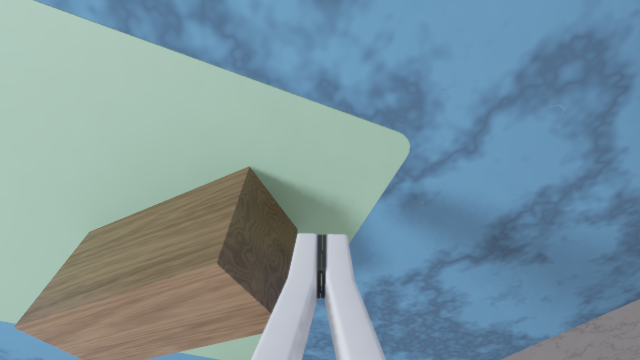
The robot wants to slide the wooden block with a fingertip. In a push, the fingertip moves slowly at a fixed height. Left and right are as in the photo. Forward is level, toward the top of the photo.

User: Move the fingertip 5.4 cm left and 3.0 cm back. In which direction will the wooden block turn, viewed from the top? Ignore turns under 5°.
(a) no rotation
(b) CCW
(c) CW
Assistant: a

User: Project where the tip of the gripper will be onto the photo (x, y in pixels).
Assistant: (220, 284)
